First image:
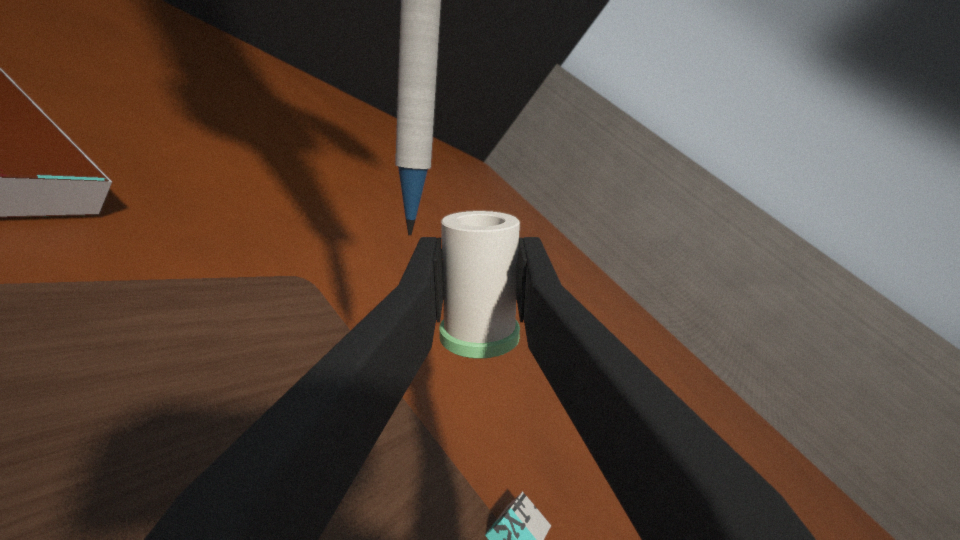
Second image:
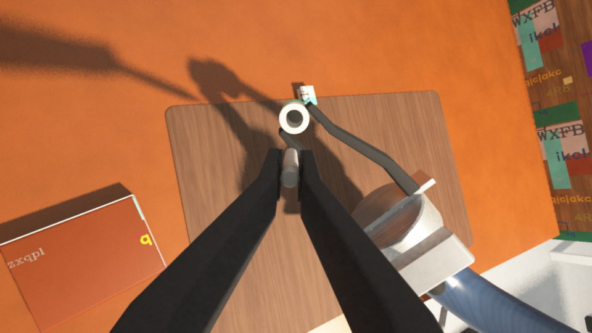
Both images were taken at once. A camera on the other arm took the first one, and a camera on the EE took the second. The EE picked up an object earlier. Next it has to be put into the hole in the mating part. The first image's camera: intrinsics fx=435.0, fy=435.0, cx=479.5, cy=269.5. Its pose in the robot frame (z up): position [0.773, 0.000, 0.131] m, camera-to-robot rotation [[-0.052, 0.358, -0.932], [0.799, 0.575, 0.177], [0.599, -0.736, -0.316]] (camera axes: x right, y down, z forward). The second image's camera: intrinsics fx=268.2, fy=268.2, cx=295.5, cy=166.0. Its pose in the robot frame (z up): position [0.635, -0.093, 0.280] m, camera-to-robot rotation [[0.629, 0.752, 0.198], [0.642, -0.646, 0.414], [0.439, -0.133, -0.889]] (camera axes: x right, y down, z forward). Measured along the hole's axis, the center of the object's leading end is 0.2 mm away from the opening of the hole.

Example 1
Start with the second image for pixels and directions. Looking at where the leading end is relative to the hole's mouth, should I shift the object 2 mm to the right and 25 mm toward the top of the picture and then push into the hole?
Not yet. Swing the object's rear end 2 deg to the left and 5 deg toward the bottom of the picture, pivoting on its leading end. Then make that move, and slide it straight in.
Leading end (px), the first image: (409, 235)
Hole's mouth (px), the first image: (480, 219)
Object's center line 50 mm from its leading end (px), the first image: (420, 18)
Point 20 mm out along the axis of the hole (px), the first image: (481, 150)
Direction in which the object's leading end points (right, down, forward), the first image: [-0.10, 0.94, 0.32]
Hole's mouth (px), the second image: (293, 118)
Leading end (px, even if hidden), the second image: (291, 150)
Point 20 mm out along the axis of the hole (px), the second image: (292, 121)
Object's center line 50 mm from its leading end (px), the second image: (290, 161)
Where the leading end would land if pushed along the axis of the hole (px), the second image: (291, 150)
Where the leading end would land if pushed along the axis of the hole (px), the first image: (409, 235)

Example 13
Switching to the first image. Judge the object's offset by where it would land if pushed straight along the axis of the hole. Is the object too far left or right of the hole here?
left

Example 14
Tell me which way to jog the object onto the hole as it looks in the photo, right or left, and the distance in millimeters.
Right, 20 millimeters
